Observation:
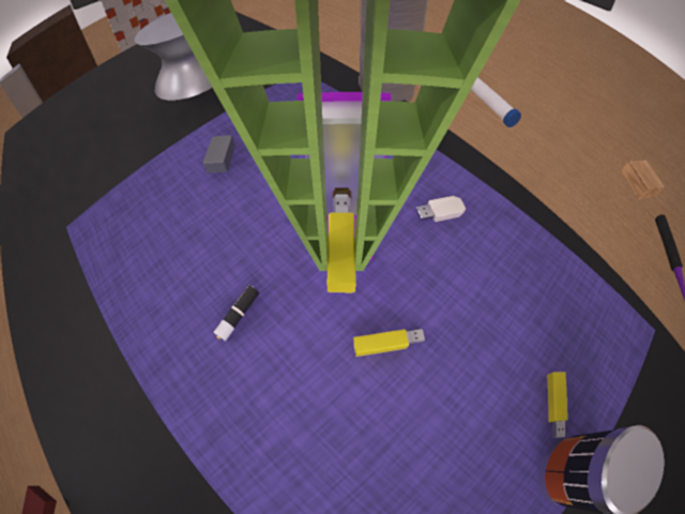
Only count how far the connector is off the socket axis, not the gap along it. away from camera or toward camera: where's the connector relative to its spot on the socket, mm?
toward camera, 4.4 mm

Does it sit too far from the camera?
No.
